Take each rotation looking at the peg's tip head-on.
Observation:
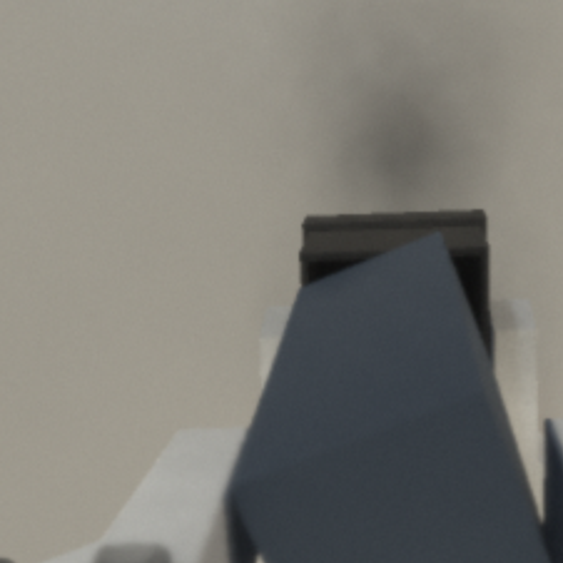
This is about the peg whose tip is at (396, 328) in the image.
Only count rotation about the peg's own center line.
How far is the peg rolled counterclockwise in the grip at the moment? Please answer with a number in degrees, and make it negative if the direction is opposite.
-20

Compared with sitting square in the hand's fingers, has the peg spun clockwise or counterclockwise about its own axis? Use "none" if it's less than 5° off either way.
Clockwise
